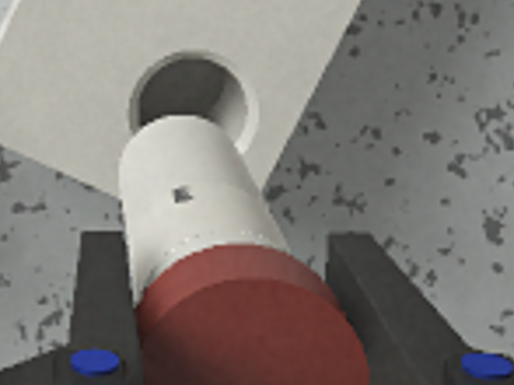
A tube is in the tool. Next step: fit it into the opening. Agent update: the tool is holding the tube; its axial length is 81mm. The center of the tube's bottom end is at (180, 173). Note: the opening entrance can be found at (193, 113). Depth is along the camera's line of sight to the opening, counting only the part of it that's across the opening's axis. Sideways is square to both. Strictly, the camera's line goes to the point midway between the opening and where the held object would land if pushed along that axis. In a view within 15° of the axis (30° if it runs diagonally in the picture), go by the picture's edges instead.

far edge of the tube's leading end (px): (199, 223)
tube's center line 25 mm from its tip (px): (195, 221)
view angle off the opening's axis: 16°
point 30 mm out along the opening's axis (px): (211, 155)
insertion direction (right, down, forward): [0.02, -0.18, 0.98]
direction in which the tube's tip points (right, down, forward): [0.02, -0.18, 0.98]
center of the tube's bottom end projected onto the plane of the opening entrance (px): (163, 122)
